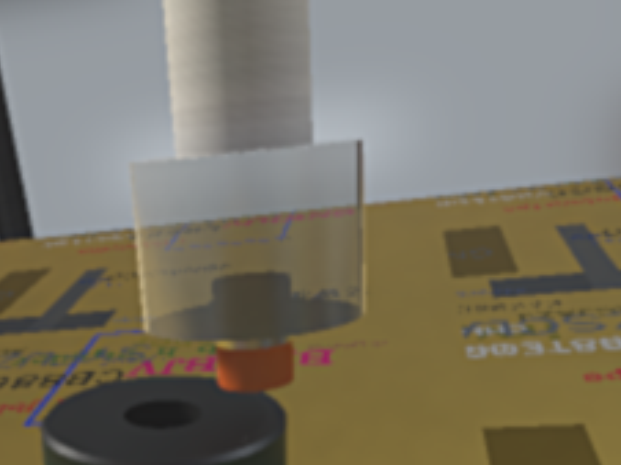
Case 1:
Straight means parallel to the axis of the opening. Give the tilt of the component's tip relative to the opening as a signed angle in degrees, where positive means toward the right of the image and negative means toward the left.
+3.0°
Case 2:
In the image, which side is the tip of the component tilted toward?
Right
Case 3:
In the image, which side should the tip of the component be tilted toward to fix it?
Left
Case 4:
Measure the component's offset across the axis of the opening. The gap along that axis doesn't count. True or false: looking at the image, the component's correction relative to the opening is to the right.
False
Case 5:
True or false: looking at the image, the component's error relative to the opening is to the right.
True
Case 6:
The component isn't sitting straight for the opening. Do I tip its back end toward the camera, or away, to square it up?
Toward
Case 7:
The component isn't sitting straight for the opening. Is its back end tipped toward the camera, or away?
Away
